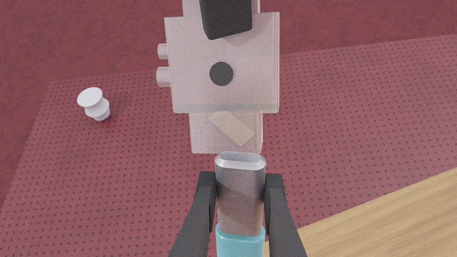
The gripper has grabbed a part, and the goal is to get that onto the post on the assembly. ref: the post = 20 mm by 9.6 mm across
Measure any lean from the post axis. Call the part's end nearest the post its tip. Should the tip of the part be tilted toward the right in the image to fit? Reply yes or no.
no
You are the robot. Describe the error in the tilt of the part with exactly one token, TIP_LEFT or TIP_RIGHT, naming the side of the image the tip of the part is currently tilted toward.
TIP_RIGHT
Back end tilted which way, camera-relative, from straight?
Away from the camera.
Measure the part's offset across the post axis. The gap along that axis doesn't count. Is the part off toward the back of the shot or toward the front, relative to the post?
Toward the front
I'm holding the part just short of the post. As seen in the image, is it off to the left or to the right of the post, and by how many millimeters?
To the left, 4 mm
